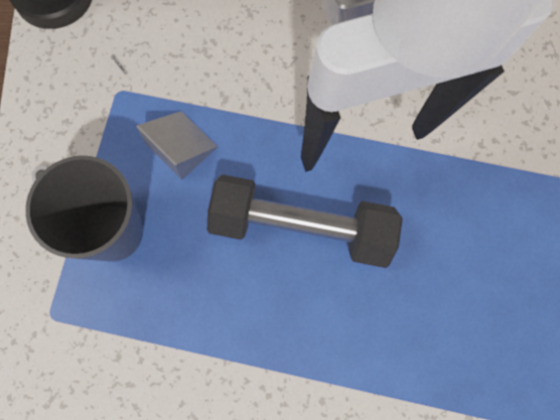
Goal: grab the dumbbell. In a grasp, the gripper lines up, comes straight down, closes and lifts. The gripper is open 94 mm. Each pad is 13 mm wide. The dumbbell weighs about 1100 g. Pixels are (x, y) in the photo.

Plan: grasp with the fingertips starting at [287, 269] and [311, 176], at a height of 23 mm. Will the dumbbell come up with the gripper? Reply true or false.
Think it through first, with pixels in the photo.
Way in: clear.
The fingers overlap it by 16 mm from their tips.
Width at the pads: 24 mm
Once gripped, the pads press on it head-on.
Weight: about 1100 g
Center of mass: [302, 220], 2 mm horizontally from the middle of where it's gripped
The pads can hold that.
Answer: true
